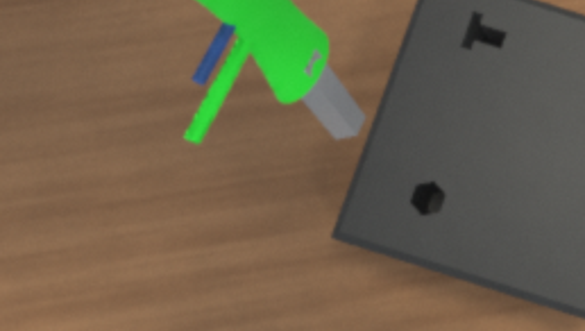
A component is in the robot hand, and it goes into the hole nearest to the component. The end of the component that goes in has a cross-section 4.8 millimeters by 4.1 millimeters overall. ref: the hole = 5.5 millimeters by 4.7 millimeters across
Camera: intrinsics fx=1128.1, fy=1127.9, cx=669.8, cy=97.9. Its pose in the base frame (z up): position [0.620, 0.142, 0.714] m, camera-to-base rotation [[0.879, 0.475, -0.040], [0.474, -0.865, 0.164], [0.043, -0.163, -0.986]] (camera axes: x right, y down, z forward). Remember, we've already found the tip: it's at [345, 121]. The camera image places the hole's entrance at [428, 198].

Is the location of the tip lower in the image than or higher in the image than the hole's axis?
higher
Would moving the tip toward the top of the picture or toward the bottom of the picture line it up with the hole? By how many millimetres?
5 mm down
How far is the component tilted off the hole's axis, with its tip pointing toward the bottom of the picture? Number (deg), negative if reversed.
+13
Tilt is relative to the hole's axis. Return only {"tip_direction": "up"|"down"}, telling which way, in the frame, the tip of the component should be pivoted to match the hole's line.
{"tip_direction": "up"}
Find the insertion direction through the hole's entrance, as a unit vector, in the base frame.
[0.00, 0.00, -1.00]
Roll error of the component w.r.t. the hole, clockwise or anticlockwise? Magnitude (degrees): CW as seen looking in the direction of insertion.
2 degrees clockwise
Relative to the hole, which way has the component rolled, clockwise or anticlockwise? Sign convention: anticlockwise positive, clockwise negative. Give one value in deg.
-2
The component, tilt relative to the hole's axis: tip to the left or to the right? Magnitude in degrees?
3 degrees right
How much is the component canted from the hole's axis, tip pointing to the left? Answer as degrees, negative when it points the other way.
-3
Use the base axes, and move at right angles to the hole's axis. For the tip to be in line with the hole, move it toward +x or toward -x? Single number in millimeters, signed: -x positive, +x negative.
-5
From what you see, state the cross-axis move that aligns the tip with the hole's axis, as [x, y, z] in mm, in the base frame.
[4.6, -3.7, 0.0]
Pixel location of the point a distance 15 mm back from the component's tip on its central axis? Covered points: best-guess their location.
[303, 68]
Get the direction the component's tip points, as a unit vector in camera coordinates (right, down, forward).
[0.01, 0.37, 0.93]
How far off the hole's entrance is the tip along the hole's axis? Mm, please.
Unclear when looking along the axis: probably 36 to 54 mm. A side view would help.
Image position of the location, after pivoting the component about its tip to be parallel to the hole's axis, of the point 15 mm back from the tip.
[309, 99]
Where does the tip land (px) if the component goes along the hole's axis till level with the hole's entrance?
[413, 161]
